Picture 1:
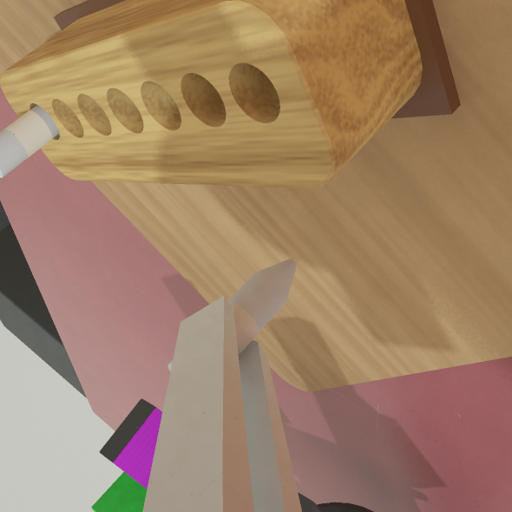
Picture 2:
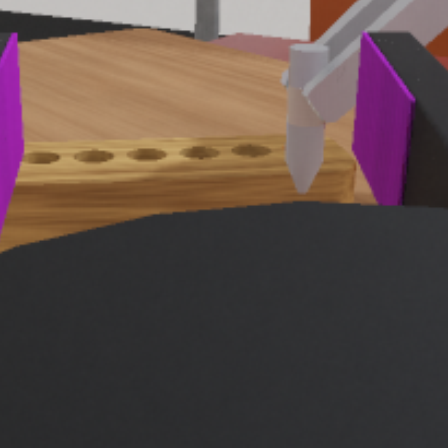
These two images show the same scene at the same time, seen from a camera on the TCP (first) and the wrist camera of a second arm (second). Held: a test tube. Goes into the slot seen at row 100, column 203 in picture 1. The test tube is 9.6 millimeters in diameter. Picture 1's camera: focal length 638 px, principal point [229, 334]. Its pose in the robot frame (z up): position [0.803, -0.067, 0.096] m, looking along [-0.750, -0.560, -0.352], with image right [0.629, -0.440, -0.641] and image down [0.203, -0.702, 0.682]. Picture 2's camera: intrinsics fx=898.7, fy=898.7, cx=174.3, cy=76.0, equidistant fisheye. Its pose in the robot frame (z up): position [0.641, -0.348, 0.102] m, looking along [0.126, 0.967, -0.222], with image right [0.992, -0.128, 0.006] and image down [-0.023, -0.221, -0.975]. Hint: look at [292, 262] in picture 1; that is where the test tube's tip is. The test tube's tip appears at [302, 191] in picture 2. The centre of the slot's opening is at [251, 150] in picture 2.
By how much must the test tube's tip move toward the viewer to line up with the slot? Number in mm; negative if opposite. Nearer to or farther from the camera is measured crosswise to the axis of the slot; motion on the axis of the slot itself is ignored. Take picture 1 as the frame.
15
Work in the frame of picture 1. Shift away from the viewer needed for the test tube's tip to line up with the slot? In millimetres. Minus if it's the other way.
-15
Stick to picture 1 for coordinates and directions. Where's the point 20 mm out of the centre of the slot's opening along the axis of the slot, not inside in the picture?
[132, 160]
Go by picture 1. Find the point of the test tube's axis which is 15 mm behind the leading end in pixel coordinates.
[251, 307]
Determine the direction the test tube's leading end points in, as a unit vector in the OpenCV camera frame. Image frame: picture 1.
[0.63, -0.69, 0.35]
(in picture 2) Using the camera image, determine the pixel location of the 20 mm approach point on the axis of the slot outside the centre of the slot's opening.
[253, 84]
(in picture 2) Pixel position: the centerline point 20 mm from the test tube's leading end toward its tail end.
[306, 115]
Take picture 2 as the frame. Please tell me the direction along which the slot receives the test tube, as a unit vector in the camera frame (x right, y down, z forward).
[-0.01, 0.98, 0.22]
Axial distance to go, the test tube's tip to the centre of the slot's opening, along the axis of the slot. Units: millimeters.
1 mm
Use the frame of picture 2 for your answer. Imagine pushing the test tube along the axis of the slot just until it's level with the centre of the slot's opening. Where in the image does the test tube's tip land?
[301, 197]
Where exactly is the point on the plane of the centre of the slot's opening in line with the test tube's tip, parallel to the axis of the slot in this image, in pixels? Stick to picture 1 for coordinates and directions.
[296, 258]
